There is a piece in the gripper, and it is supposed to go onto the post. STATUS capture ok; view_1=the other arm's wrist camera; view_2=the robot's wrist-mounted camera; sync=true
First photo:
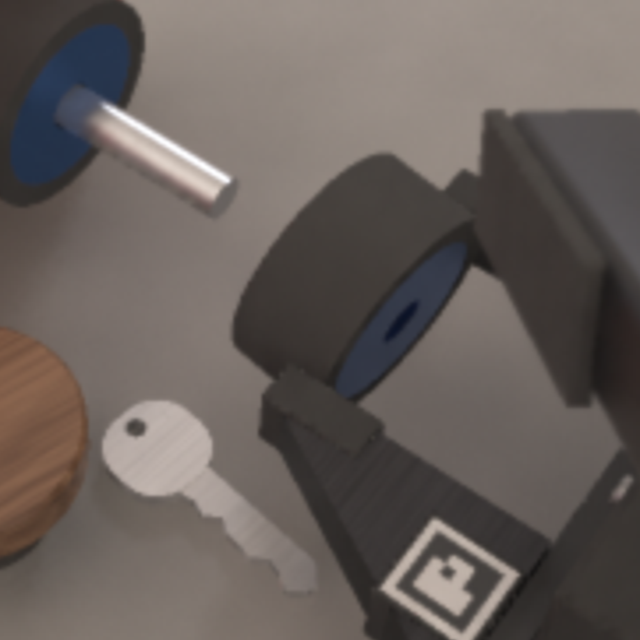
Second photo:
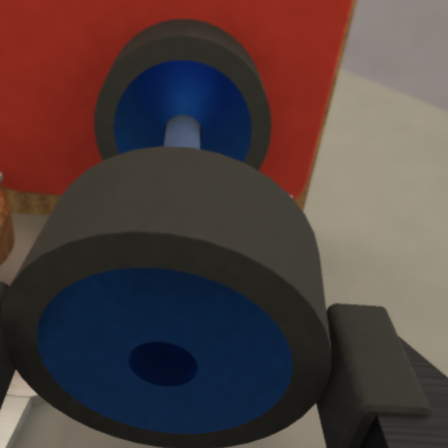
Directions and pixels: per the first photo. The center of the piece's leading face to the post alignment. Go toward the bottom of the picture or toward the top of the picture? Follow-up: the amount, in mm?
down, 0.4 mm
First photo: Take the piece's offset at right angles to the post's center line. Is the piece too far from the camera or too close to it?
Too far from the camera, by 1.6 mm.
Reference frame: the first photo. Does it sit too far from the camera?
Yes.
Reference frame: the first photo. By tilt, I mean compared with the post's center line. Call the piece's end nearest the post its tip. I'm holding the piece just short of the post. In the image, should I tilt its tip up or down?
Down
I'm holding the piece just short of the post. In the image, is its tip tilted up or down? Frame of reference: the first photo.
Up
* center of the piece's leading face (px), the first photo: [314, 251]
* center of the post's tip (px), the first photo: [224, 199]
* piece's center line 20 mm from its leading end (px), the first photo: [400, 320]
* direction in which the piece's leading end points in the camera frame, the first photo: [-0.71, -0.59, 0.38]
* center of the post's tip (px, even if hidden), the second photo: [178, 206]
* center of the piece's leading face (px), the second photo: [181, 269]
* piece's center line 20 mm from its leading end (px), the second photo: [163, 363]
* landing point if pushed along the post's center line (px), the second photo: [184, 211]
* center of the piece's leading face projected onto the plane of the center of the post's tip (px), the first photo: [228, 198]
